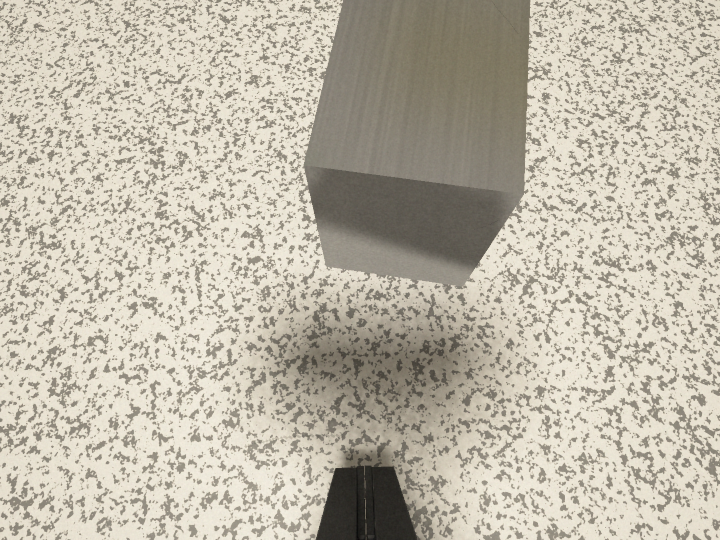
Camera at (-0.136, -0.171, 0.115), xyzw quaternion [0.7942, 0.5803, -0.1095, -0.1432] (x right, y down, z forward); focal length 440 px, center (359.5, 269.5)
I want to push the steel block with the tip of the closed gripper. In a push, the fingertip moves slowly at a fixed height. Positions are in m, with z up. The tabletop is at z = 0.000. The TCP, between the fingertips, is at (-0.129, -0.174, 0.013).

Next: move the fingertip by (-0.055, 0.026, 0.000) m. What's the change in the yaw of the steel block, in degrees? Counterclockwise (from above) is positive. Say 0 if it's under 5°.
0

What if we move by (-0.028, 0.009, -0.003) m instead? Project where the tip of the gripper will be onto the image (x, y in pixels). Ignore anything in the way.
(365, 338)

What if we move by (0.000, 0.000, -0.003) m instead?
(364, 475)

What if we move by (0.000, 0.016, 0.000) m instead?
(436, 451)
